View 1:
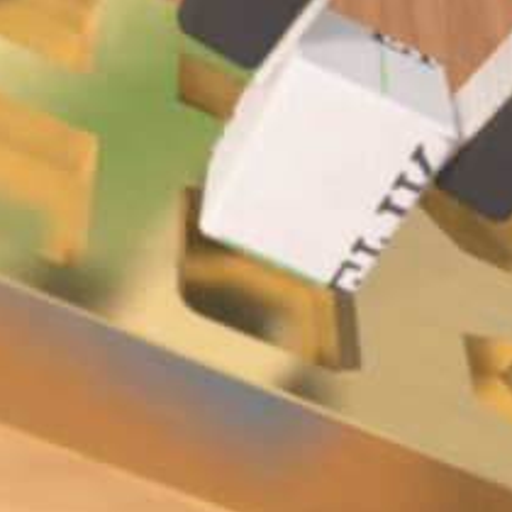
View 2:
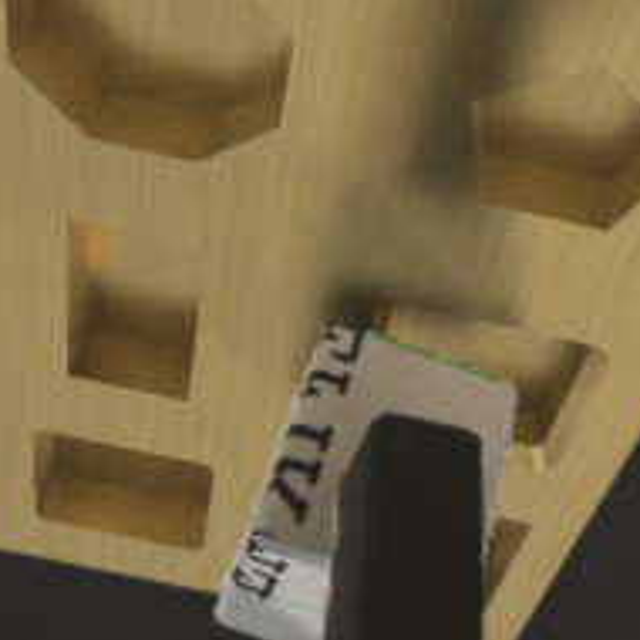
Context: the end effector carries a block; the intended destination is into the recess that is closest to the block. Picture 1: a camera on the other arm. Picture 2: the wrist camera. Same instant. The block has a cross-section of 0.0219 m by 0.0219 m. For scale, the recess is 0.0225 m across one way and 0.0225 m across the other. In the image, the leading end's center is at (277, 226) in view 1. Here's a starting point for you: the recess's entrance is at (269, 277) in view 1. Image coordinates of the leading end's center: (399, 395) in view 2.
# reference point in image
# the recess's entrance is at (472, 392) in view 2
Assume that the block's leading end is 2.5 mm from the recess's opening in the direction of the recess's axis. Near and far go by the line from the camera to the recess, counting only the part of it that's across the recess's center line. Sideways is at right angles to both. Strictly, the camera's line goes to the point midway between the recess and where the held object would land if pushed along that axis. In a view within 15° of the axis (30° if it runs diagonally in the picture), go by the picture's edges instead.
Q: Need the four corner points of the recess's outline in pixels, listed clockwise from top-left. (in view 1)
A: (193, 193), (338, 257), (349, 368), (190, 301)
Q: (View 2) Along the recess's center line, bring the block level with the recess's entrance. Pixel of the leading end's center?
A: (402, 377)
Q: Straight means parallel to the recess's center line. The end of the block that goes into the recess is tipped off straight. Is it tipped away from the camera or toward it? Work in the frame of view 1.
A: toward
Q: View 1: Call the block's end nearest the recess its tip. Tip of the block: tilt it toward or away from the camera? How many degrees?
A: Away, 4°
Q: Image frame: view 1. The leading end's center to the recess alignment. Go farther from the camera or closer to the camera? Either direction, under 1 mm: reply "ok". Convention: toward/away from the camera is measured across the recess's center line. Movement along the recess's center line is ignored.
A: closer
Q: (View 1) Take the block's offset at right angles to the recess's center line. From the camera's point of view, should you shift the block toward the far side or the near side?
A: The near side
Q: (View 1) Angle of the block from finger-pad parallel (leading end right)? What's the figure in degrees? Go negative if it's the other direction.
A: 7
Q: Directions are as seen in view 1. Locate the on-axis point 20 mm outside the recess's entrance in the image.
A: (354, 162)
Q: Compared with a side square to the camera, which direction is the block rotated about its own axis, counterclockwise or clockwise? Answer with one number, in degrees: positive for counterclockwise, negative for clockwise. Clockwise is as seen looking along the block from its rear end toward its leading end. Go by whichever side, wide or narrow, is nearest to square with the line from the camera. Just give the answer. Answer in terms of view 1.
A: 13
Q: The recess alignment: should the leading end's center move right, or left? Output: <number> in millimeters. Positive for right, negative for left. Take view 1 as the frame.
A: 3.1
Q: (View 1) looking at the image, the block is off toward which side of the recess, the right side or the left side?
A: the left side
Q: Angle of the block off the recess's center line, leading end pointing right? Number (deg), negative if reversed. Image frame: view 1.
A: 5
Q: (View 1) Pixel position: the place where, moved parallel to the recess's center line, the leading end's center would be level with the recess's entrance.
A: (267, 239)
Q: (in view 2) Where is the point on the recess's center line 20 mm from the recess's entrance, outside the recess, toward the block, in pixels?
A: (453, 558)
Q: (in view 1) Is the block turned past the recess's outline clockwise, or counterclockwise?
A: clockwise
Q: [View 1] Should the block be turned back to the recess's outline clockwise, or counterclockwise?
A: counterclockwise
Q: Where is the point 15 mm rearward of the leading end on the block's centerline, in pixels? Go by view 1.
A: (332, 132)
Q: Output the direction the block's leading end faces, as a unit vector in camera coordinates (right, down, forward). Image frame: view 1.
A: [-0.39, 0.72, 0.58]
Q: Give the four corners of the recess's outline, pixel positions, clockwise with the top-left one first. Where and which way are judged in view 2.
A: (395, 312), (594, 357), (539, 463), (360, 424)
